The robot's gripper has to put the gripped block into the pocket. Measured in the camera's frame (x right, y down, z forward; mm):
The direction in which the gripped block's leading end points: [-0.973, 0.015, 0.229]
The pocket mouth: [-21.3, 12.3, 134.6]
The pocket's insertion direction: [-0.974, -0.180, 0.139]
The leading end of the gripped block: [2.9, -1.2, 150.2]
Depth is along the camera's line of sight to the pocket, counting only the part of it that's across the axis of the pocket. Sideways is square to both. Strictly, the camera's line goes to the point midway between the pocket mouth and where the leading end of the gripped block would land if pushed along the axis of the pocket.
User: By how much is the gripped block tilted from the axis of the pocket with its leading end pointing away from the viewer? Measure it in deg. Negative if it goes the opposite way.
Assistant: +6
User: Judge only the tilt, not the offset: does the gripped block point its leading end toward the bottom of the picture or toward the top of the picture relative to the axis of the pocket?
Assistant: down
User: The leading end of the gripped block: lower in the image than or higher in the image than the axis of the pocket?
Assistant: higher
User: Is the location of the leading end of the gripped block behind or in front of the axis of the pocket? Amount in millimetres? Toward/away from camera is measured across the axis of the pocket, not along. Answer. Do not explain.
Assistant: behind, 17.5 mm
